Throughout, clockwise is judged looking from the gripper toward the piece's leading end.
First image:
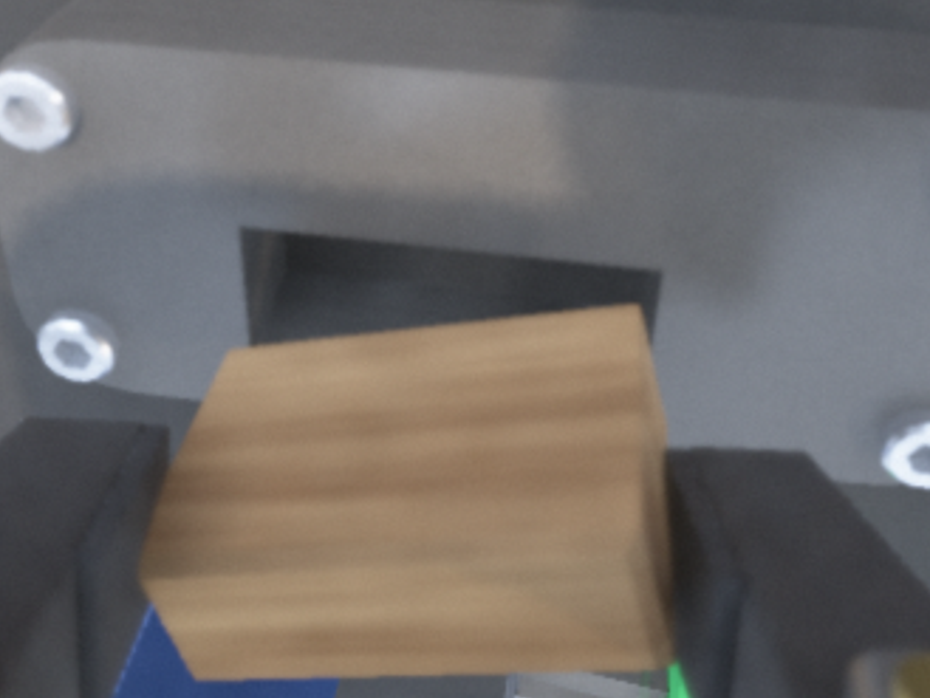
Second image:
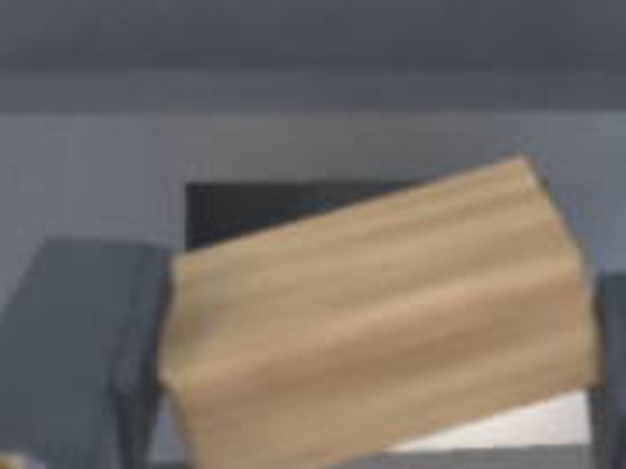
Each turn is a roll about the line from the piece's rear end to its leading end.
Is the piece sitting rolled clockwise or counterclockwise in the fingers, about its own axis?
Counterclockwise
